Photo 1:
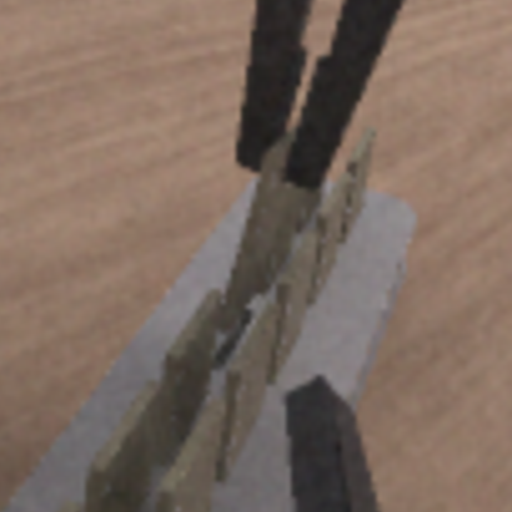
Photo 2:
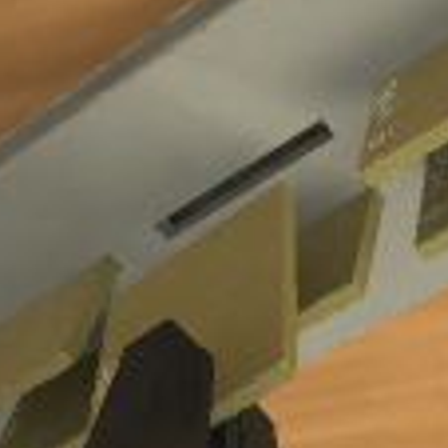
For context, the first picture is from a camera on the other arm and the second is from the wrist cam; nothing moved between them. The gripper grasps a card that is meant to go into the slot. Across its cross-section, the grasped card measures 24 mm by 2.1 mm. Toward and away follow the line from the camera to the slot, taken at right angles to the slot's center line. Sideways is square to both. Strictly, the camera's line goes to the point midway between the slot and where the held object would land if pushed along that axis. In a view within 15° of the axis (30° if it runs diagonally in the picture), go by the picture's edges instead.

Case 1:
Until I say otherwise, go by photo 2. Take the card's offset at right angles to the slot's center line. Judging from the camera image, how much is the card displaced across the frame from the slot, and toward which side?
1.6 mm toward the left
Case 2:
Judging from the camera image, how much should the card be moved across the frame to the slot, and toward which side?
1.6 mm toward the right
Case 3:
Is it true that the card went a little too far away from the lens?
Yes
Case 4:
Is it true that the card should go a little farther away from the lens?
No
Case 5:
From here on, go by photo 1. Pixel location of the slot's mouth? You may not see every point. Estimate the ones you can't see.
[233, 338]
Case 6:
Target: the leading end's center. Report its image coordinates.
[237, 310]
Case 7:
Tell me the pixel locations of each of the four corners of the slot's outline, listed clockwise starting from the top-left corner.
[243, 308], [256, 311], [221, 371], [207, 368]
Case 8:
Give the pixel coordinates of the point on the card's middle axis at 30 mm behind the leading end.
[284, 149]
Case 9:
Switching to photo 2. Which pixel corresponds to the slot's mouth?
[242, 182]
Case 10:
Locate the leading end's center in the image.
[201, 245]
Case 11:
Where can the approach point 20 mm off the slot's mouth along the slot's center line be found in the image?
[204, 279]
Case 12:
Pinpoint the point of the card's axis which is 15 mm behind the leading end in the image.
[193, 325]
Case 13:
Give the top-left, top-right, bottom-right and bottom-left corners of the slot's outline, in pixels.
[153, 225], [322, 118], [335, 136], [167, 241]
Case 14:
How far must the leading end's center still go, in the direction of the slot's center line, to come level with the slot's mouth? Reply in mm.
8.3 mm
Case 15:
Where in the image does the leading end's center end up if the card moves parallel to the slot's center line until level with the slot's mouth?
[216, 207]
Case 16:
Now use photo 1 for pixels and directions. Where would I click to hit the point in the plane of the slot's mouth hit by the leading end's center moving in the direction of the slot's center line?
[231, 351]
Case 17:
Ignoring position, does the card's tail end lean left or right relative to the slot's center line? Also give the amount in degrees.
Right, 7°
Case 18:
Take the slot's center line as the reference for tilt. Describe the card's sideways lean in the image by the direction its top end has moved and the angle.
Right, 7°
